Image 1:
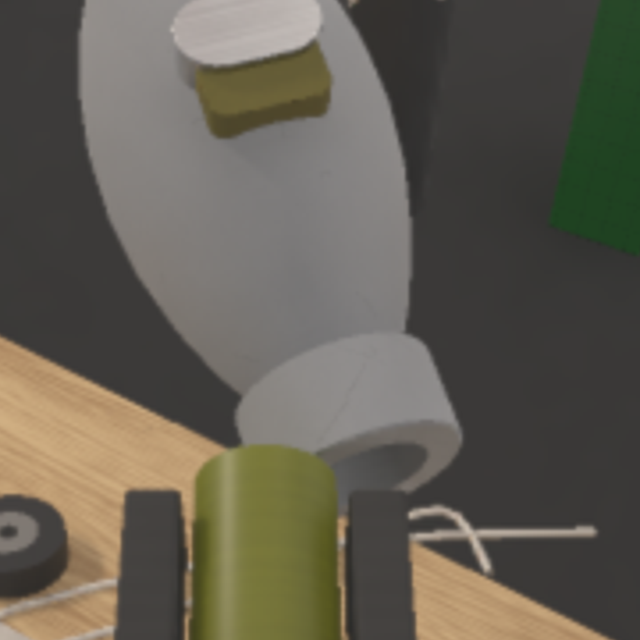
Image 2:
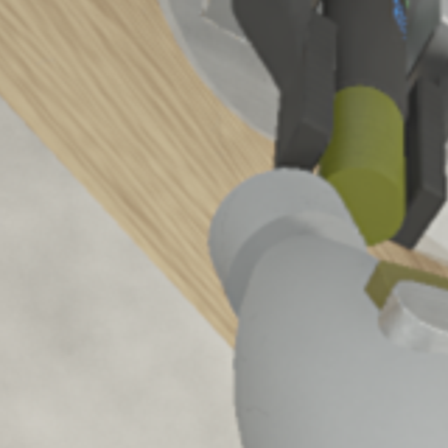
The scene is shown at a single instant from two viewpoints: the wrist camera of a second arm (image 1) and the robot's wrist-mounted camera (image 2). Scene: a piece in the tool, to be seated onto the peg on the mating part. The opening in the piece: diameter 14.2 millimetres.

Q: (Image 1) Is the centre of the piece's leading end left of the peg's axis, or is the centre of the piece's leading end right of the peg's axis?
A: Right

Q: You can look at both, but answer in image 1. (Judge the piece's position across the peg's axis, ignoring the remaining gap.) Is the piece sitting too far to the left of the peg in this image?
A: No

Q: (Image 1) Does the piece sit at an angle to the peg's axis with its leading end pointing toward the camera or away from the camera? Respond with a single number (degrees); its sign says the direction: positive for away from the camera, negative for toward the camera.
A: 12

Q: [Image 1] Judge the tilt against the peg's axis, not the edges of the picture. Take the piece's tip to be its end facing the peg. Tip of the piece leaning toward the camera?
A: No

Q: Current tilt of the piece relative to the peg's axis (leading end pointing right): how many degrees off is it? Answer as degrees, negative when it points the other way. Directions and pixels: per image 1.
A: 17

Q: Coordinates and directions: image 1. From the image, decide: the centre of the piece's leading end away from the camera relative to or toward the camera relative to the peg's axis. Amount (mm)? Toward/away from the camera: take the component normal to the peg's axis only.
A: Away, 7.3 mm

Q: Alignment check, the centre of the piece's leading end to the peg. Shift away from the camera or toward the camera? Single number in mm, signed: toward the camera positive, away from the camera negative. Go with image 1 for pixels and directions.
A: 7.3
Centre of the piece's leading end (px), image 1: [364, 476]
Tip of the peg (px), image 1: [265, 486]
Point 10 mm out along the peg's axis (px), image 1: [265, 404]
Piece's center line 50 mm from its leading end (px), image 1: [225, 103]
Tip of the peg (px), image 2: [360, 209]
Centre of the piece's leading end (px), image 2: [278, 236]
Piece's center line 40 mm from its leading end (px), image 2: [369, 422]
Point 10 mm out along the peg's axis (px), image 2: [359, 252]
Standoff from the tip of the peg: 5.7 mm
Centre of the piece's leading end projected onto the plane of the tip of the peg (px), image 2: [280, 212]
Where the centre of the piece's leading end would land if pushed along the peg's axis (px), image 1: [366, 522]
